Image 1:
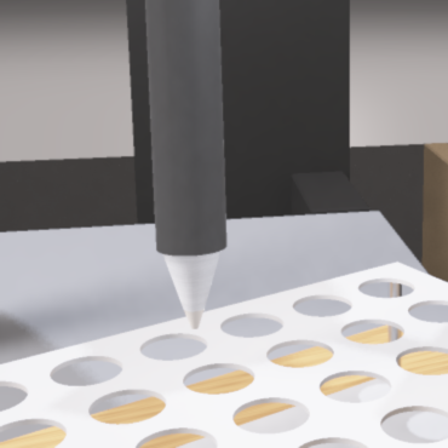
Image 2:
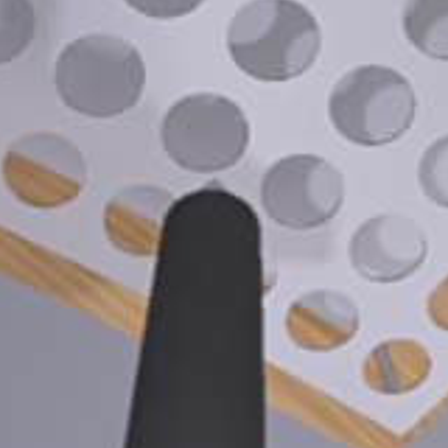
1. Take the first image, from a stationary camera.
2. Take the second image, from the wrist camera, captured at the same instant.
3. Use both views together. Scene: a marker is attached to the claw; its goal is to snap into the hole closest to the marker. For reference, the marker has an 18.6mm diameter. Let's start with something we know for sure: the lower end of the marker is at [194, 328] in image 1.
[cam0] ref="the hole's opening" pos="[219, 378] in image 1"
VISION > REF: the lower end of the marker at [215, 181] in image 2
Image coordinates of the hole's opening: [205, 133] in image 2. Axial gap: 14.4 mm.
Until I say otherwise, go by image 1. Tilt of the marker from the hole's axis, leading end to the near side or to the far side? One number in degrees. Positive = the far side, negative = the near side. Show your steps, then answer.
If it were straight, the marker would be seen about 67° from end-on
It's seen about 72° from end-on
Its tail end leans 72 - 67 = 5° to the far side, so its leading end points to the near side
Answer: -5
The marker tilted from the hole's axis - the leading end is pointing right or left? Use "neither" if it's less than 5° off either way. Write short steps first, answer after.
Leading end at [194, 328]
50 mm back along its center line: [187, 145]
If it were straight, that would be at [188, 147]
The difference has a component of 0.2 px left
At about 3.92 px/mm, that's 0.2 / 3.92 = 0.1 mm
Its tail end leans asin(0.1 / 50) = 0° that way
Answer: neither
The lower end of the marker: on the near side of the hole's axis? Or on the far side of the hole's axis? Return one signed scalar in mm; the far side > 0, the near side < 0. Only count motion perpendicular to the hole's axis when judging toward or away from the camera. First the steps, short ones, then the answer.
Image 1: leading end at [194, 328], hole at [219, 378]
Image 2: leading end at [215, 181], hole at [205, 133]
Let g be the gap along the axis, d the offset away from image 1's camera, and s the offset to the right in image 1
s ≈ -6.0 mm
In image 1 it looks 13.6 mm out along the axis: 0.9 g + 0.43 d = 13.6
In image 2 it looks 1.4 mm across the axis (right is positive): -0.9 d - 0.44 s = 1.4
Solving: g = 14.5 mm, d = 1.4 mm
Answer: 1.4
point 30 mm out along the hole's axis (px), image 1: [215, 274]
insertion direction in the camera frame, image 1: [-0.01, 0.97, 0.23]
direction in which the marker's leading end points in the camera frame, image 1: [0.01, 0.99, 0.16]
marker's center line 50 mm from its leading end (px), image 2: [205, 317]
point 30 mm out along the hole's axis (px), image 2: [208, 186]
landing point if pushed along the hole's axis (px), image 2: [213, 156]
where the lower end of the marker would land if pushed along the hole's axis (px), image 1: [196, 377]
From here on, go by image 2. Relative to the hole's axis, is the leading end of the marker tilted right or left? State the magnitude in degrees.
right, 4°
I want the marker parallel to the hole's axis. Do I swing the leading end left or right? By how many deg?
left, 4°
